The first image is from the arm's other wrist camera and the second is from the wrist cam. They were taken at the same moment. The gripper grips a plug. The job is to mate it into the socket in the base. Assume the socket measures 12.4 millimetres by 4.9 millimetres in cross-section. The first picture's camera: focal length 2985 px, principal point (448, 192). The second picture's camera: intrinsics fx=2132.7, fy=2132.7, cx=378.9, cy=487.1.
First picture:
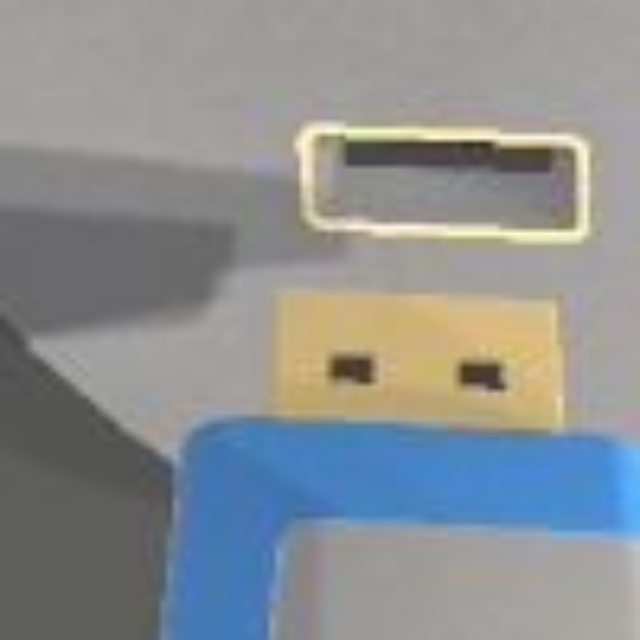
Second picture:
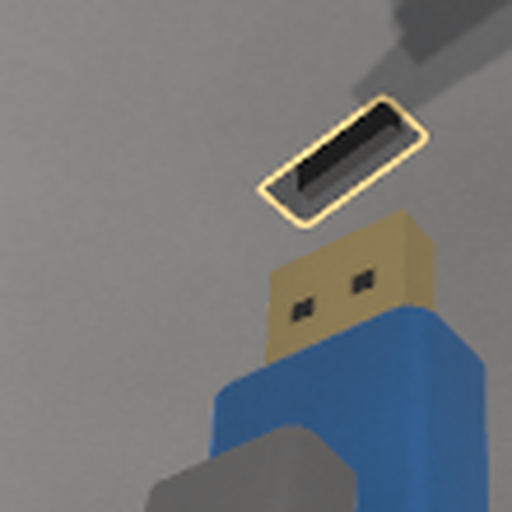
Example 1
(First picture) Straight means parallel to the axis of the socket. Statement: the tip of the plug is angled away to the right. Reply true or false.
false
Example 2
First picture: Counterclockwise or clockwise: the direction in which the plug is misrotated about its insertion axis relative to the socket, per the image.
clockwise
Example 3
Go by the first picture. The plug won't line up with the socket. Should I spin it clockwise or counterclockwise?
Spin it 6° counterclockwise.
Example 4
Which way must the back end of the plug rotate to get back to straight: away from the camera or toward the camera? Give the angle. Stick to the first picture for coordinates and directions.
Away from the camera, 3°
